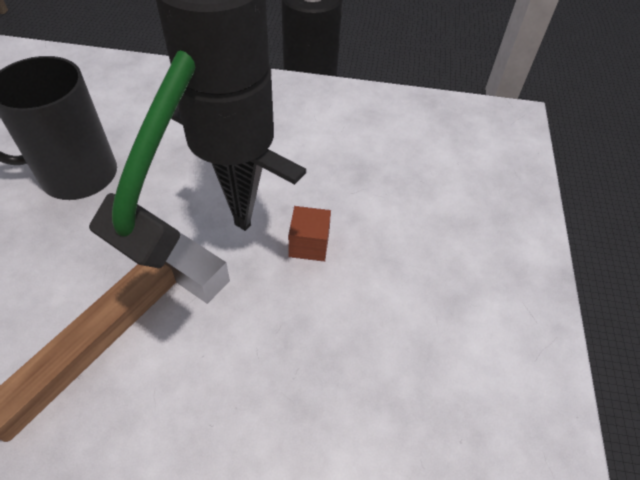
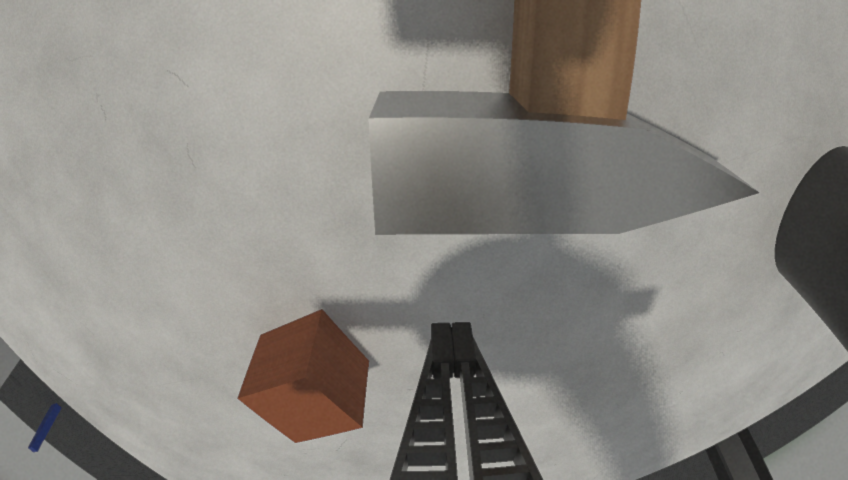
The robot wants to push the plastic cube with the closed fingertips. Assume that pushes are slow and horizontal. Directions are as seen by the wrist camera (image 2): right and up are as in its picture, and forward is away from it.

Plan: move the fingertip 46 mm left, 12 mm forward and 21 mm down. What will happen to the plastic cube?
It slides along with almost no turn.

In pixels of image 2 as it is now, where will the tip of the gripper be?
(330, 374)

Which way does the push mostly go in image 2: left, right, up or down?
left
